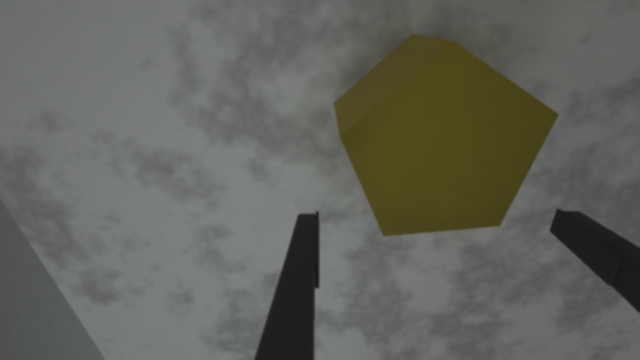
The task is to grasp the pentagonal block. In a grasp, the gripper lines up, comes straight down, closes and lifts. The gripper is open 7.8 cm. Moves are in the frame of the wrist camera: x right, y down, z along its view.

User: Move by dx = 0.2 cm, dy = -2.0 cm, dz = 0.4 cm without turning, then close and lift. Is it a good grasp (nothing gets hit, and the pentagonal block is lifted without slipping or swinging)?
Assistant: Yes

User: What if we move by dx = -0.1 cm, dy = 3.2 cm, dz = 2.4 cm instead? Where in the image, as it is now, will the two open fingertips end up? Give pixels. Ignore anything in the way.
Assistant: [316, 293] and [509, 291]
